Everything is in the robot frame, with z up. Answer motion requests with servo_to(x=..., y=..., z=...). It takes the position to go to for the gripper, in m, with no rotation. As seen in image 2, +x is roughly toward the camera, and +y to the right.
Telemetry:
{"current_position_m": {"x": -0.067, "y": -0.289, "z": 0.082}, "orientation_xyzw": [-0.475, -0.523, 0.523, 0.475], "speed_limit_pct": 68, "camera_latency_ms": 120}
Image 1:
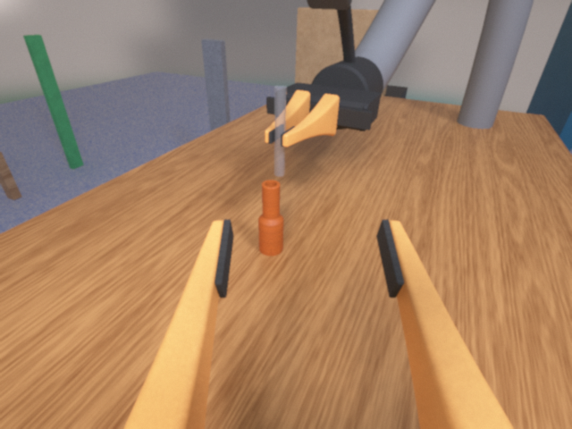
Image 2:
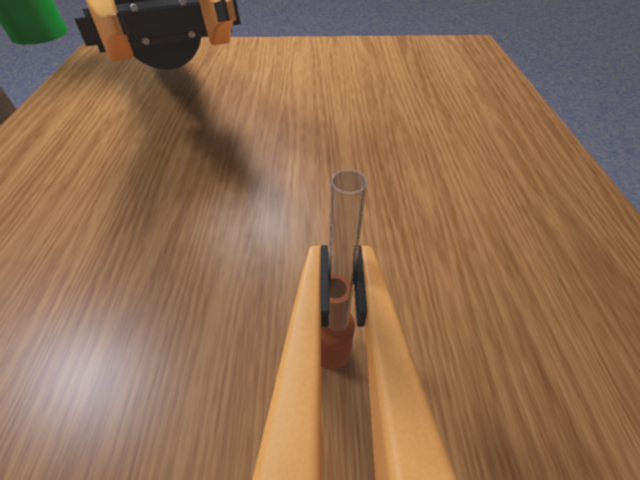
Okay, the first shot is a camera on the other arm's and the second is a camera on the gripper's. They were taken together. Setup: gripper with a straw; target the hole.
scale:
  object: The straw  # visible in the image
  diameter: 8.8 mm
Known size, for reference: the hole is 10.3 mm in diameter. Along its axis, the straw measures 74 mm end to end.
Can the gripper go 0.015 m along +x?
servo_to(x=-0.052, y=-0.289, z=0.082)
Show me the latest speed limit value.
68%
